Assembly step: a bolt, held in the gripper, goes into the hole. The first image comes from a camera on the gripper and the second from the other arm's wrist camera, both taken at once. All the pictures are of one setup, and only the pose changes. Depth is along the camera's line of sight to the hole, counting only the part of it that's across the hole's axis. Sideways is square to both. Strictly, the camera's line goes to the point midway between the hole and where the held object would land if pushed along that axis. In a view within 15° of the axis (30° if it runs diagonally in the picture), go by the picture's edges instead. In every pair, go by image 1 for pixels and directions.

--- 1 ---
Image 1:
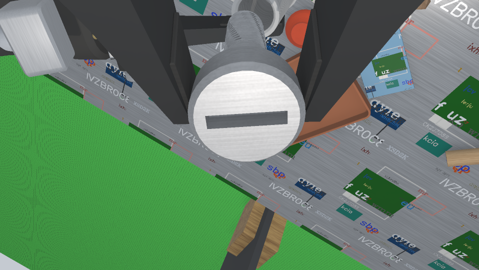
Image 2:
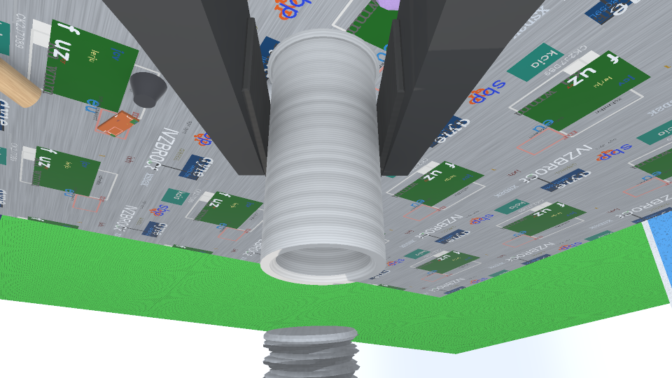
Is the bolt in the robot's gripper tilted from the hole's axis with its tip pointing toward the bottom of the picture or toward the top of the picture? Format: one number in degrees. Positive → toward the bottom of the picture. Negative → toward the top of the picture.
+3

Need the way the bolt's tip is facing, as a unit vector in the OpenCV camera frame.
[0.01, -0.57, 0.82]

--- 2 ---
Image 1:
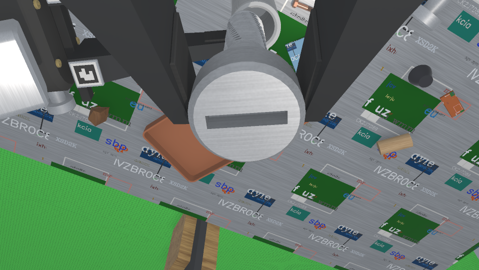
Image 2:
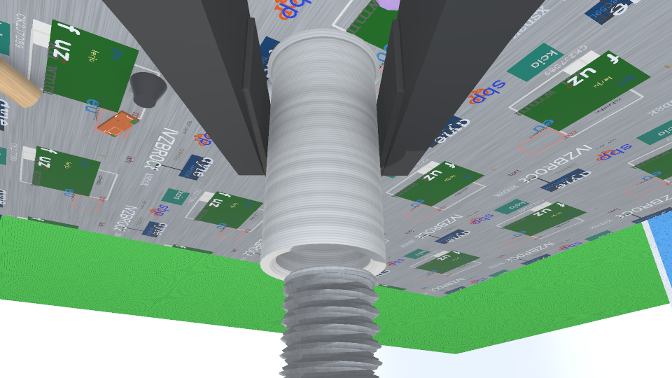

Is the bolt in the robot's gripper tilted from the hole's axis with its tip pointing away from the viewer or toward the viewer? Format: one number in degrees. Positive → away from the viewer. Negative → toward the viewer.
0

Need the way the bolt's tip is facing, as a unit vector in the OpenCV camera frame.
[0.01, -0.57, 0.82]

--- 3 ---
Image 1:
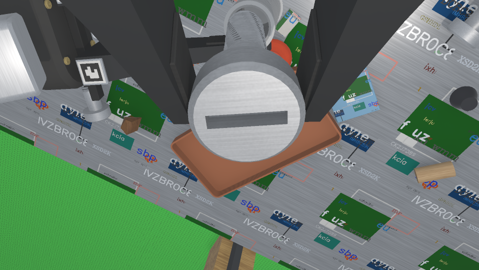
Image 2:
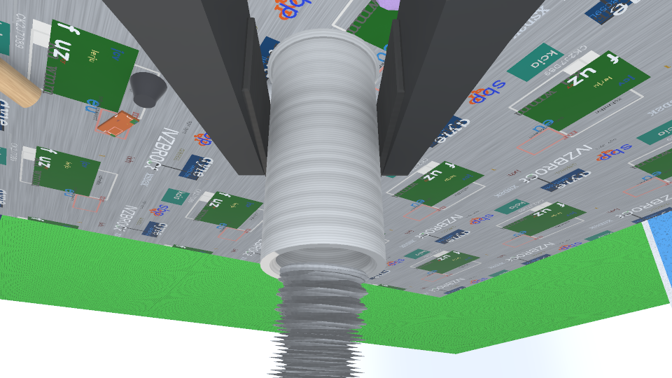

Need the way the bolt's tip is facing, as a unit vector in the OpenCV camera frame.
[0.01, -0.57, 0.82]

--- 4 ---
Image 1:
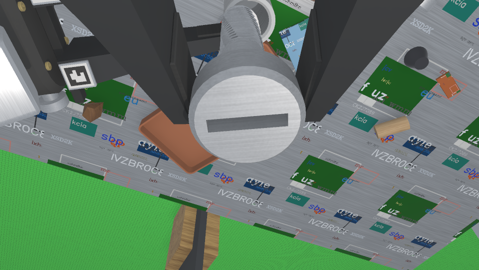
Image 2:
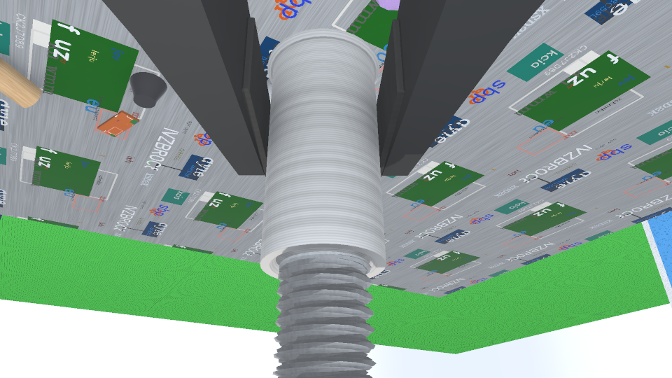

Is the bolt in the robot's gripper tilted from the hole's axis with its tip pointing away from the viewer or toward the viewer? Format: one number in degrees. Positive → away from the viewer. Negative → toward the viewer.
0

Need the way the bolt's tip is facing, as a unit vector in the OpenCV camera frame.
[-0.03, -0.60, 0.80]

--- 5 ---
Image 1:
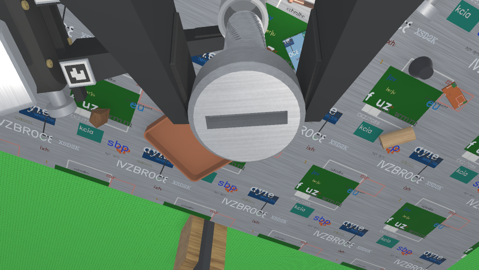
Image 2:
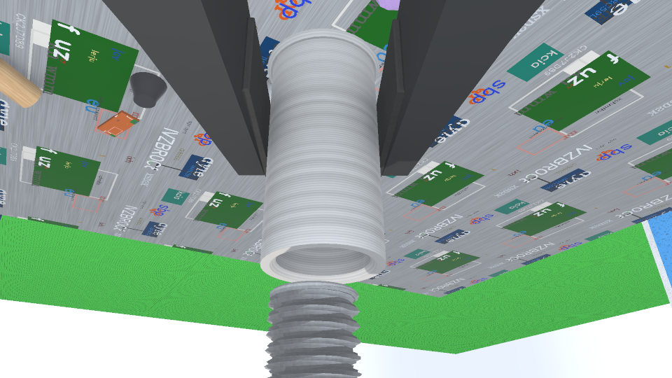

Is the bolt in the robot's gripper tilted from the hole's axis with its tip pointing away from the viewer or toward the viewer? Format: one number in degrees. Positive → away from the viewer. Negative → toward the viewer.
0

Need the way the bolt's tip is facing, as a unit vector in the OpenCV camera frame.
[0.00, -0.57, 0.82]

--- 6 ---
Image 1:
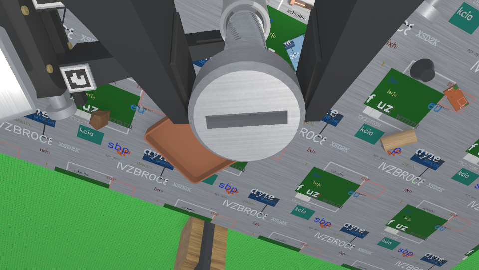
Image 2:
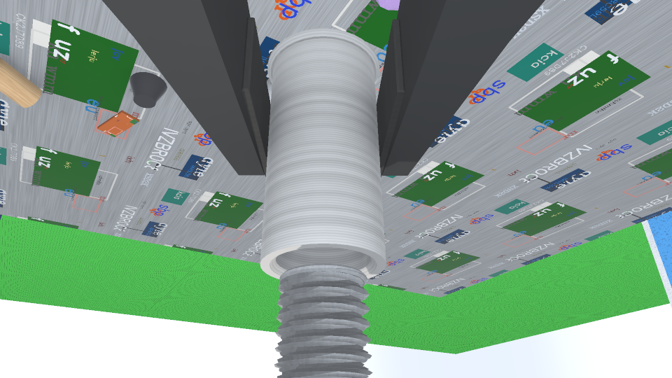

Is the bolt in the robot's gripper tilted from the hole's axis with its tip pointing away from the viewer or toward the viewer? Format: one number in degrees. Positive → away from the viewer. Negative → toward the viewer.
0

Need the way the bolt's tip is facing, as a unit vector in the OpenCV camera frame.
[0.01, -0.57, 0.82]
